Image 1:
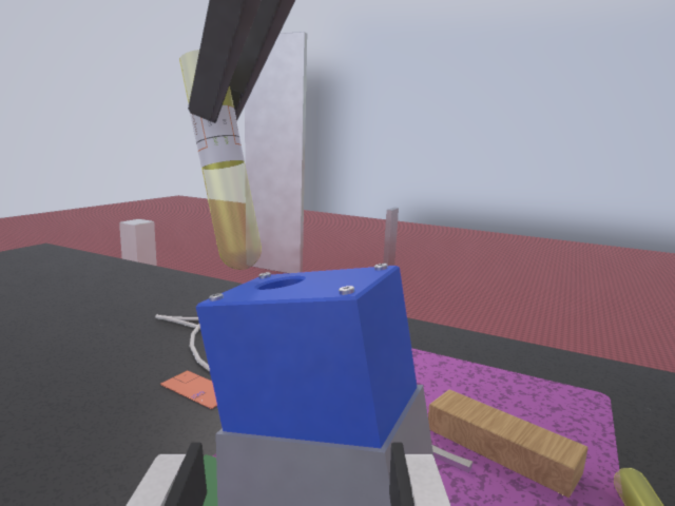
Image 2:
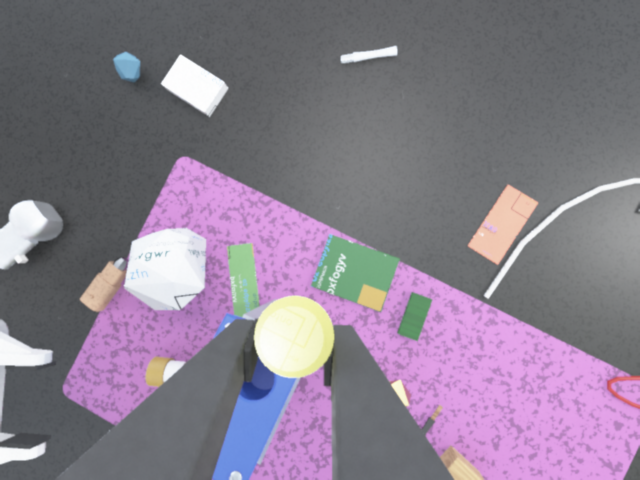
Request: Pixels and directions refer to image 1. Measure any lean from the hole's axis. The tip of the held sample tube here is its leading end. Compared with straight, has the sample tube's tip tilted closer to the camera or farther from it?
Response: Closer to the camera.
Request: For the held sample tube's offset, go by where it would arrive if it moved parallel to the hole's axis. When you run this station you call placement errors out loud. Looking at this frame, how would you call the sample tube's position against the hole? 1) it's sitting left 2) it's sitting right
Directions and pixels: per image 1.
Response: 1
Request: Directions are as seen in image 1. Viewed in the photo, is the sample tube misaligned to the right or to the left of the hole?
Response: Left
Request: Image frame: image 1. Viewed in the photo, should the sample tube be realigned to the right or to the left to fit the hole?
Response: Right
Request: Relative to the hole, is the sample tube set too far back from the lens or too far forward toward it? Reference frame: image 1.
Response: Too far back from the lens, 18.4 mm.
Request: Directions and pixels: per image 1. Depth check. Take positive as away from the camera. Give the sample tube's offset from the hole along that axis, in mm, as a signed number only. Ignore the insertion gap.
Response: +18.4
